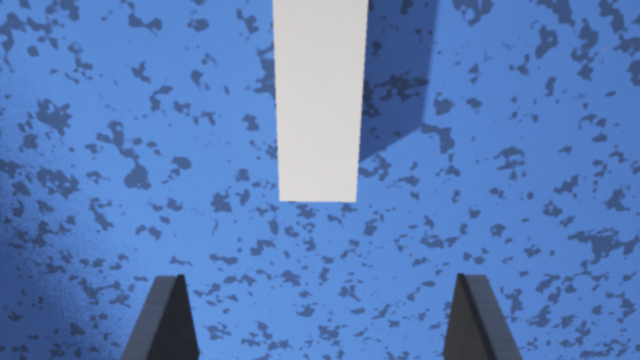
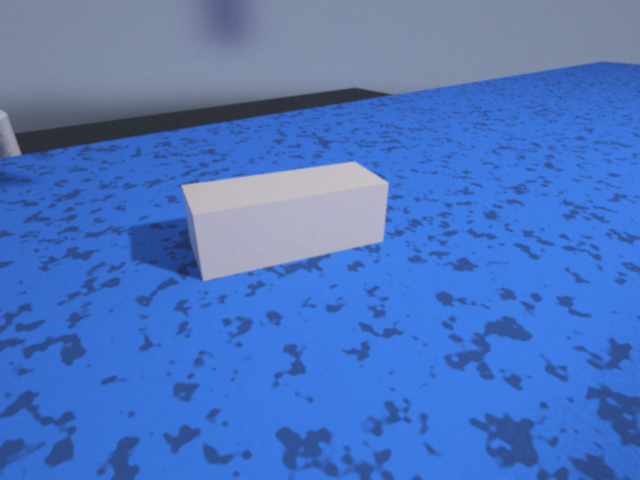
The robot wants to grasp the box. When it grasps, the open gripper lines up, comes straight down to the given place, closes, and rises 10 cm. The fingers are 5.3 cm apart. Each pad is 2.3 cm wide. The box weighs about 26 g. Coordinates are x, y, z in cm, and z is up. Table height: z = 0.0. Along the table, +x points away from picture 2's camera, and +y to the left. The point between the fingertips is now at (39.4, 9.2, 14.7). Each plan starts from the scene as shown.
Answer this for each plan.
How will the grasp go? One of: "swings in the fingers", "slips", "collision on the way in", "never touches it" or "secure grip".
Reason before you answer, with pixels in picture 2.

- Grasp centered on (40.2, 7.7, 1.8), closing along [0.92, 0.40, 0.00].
Open fingertips: (298, 187) and (338, 226)
Their height above the table: 1.8 cm
Way in: clear.
The fingers overlap it by 1.4 cm from their tips.
Width at the pads: 3.4 cm
Once gripped, the pads press on it head-on.
Weight: about 26 g
Center of mass: (287, 214), 1.6 cm horizontally from the middle of where it's gripped
The pads can hold that.
Answer: secure grip

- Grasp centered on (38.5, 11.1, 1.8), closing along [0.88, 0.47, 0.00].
Open fingertips: (228, 198) and (264, 242)
Their height above the table: 1.8 cm
Way in: clear.
The fingers overlap it by 1.4 cm from their tips.
Width at the pads: 3.6 cm
Once gripped, the pads press on it head-on.
Weight: about 26 g
Center of mass: (287, 214), 2.2 cm horizontally from the middle of where it's gripped
The pads can hold that.
Answer: secure grip

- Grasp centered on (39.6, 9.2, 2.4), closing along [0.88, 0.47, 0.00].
Open fingertips: (265, 180) and (309, 218)
Their height above the table: 2.4 cm
Way in: clear.
The fingers overlap it by 0.8 cm from their tips.
Width at the pads: 3.5 cm
Once gripped, the pads press on it head-on.
Weight: about 26 g
Center of mass: (287, 214), 0.1 cm horizontally from the middle of where it's gripped
The pads can hold that.
Answer: secure grip

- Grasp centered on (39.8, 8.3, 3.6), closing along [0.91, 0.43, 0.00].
Open fingertips: (284, 158) and (328, 193)
Their height above the table: 3.6 cm
Way in: clear.
Between the pads: nothing. They close 0.4 cm short of it.
Answer: never touches it

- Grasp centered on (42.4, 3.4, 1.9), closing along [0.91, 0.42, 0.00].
Open fingertips: (369, 173) and (422, 206)
Their height above the table: 1.9 cm
Way in: clear.
Between the pads: nothing. They close 0.7 cm to the side of it.
Answer: never touches it

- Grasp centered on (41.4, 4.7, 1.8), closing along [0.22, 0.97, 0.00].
Open fingertips: (323, 190) and (421, 200)
Their height above the table: 1.8 cm
Way in: a finger hits the box at (324, 166).
Answer: collision on the way in

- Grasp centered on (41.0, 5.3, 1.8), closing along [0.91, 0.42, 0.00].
Open fingertips: (337, 182) and (387, 219)
Their height above the table: 1.8 cm
Way in: clear.
The fingers overlap it by 1.5 cm from their tips.
Width at the pads: 3.4 cm
Once gripped, the pads press on it head-on.
Weight: about 26 g
Center of mass: (287, 214), 4.1 cm horizontally from the middle of where it's gripped
The pads can hold that.
Answer: secure grip

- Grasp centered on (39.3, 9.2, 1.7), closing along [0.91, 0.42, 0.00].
Open fingertips: (268, 194) and (306, 237)
Their height above the table: 1.7 cm
Way in: clear.
The fingers overlap it by 1.5 cm from their tips.
Width at the pads: 3.4 cm
Once gripped, the pads press on it head-on.
Weight: about 26 g
Center of mass: (287, 214), 0.1 cm horizontally from the middle of where it's gripped
The pads can hold that.
Answer: secure grip
